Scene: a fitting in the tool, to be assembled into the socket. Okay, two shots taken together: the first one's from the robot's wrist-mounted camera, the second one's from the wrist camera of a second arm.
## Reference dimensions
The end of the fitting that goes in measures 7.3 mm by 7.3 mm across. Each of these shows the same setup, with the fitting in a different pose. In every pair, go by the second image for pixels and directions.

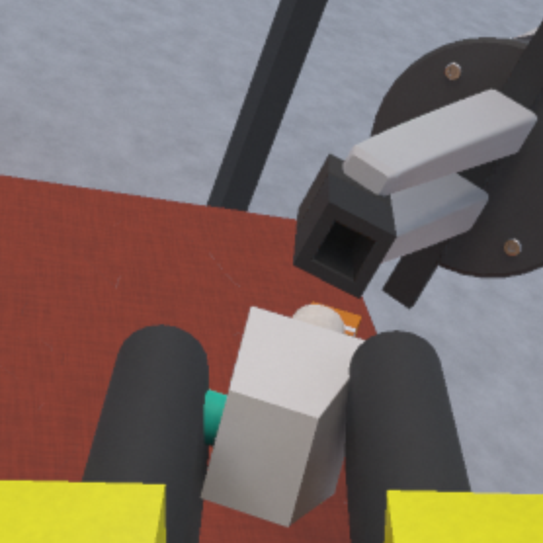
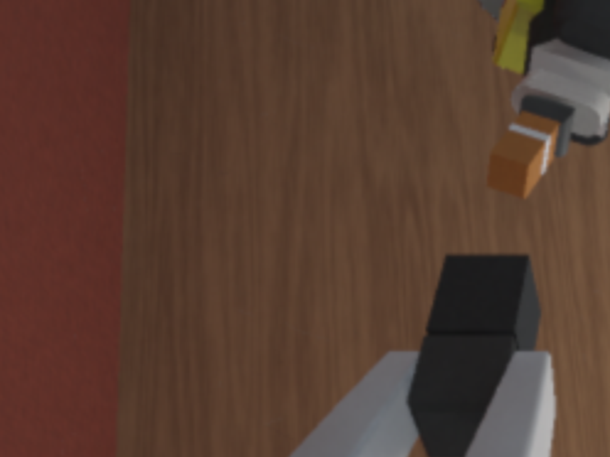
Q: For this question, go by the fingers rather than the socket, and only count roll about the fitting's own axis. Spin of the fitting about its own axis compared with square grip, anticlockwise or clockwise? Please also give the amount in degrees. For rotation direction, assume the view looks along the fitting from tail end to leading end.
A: clockwise, 13.9°
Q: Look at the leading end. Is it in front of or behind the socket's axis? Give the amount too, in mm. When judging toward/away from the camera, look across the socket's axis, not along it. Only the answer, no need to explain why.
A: behind, 2 mm
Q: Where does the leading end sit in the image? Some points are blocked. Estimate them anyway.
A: x=507, y=176

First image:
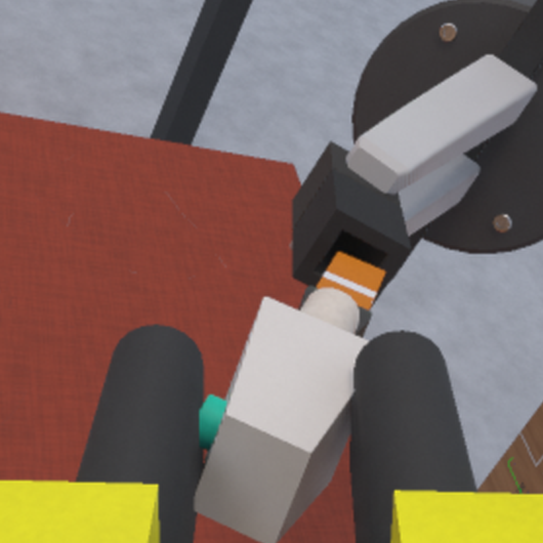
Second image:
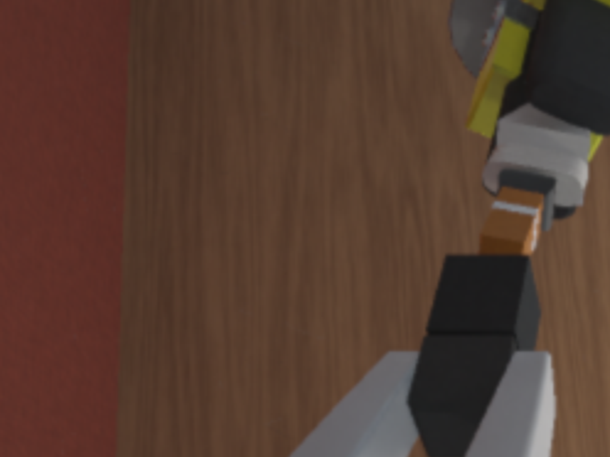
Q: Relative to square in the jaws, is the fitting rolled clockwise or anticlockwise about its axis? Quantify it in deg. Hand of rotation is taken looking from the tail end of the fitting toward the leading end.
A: clockwise, 18.7°
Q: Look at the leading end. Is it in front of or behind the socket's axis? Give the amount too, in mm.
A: 0 mm
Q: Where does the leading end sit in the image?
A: x=500, y=257
